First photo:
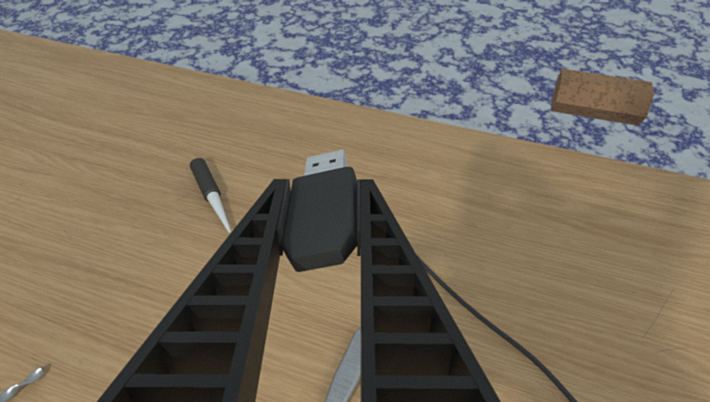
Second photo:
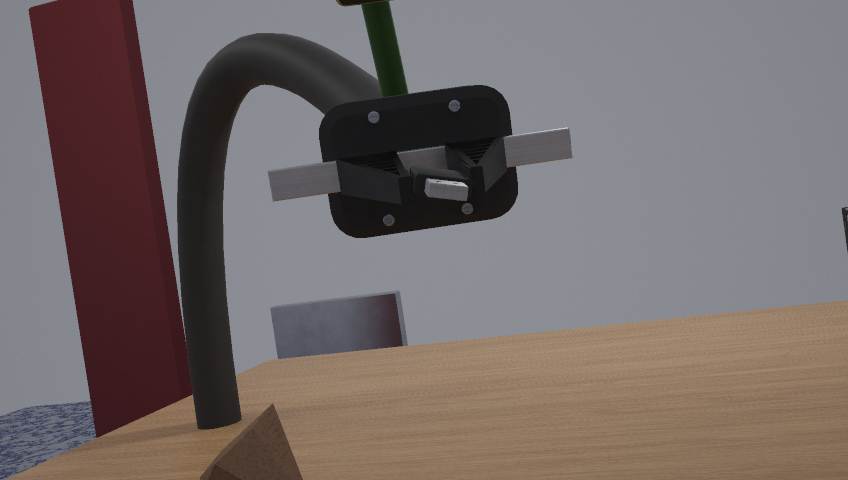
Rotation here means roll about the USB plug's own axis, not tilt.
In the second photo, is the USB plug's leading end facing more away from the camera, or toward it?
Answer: Toward

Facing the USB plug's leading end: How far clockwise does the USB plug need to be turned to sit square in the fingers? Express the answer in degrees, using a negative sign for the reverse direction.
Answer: -15

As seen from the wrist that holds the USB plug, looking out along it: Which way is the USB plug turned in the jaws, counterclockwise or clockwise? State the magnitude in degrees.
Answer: Counterclockwise, 15°

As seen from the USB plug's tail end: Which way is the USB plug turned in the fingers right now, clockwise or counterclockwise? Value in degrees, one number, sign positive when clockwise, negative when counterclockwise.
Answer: -15
